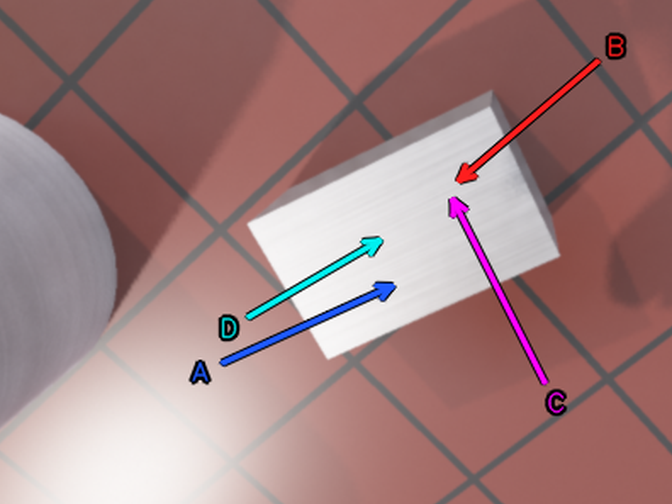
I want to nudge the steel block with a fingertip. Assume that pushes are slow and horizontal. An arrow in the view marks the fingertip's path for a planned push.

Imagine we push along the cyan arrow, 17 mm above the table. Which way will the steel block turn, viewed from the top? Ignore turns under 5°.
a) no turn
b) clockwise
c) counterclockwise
a
